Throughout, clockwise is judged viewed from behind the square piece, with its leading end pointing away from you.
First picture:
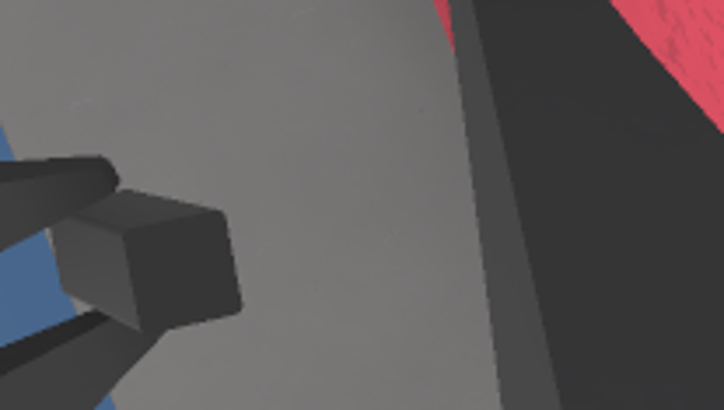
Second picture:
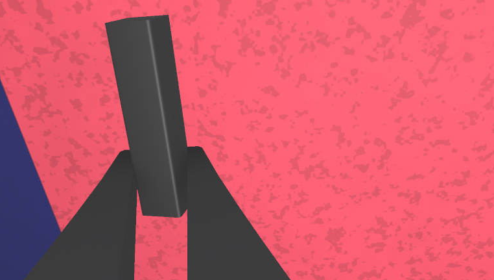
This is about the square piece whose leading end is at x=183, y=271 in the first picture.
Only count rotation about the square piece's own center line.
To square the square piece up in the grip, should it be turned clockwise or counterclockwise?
Clockwise
